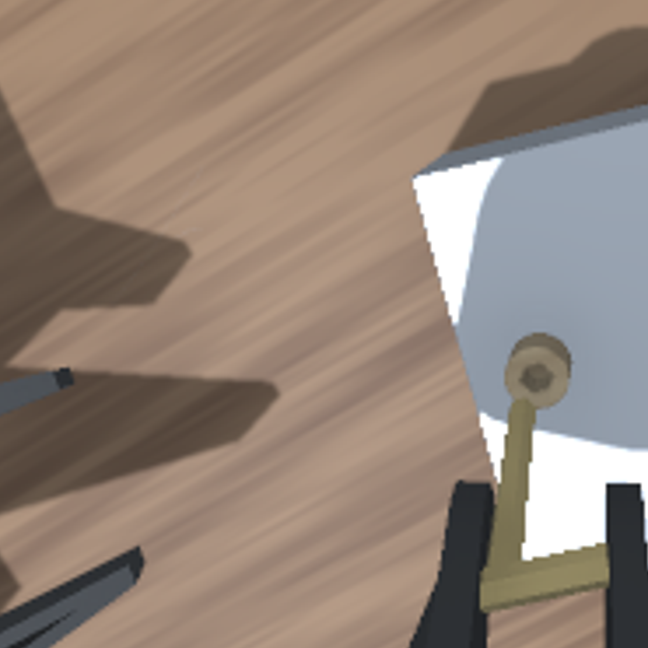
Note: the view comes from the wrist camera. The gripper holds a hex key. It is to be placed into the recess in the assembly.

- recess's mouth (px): (536, 379)
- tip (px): (522, 409)
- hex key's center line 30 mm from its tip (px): (506, 547)
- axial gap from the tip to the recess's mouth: 4 mm
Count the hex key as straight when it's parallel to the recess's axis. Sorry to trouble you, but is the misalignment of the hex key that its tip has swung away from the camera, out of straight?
No
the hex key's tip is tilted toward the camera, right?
yes
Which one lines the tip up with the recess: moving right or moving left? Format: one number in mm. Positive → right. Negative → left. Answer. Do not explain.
+1
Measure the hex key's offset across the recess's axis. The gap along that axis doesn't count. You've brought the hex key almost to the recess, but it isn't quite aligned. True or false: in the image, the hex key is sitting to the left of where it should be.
True
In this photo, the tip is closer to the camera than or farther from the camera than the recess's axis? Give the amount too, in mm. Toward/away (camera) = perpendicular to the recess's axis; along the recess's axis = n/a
farther, 3 mm
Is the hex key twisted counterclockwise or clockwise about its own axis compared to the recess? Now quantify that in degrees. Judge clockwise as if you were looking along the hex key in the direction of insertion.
Hard to tell from this view: probably between 9.0° clockwise and 22.0° counterclockwise. I'd look again from closer, or from another side.
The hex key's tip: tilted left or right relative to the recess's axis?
left
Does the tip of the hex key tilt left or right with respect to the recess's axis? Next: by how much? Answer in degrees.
left, 4.4°
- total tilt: 6.0°
